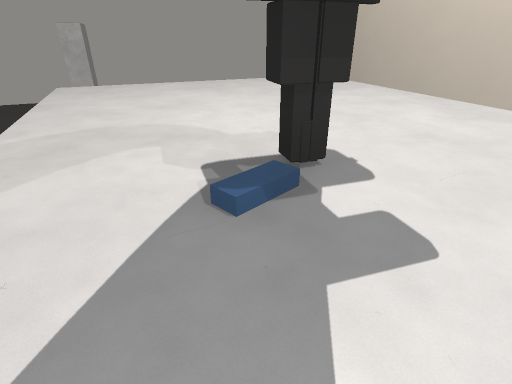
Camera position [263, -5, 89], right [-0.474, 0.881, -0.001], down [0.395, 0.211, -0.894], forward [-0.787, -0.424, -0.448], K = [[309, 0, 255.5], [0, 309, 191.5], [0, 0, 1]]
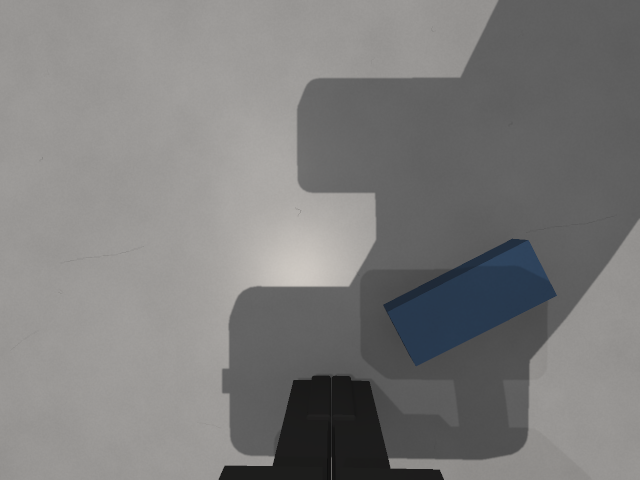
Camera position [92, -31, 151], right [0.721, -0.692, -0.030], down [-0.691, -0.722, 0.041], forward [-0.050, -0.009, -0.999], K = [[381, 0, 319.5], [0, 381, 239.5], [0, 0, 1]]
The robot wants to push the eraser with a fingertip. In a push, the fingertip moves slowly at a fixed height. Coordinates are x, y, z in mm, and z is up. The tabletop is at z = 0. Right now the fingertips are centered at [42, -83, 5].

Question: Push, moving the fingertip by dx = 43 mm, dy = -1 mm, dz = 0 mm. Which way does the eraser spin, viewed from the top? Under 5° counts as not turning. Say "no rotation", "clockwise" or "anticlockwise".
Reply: no rotation
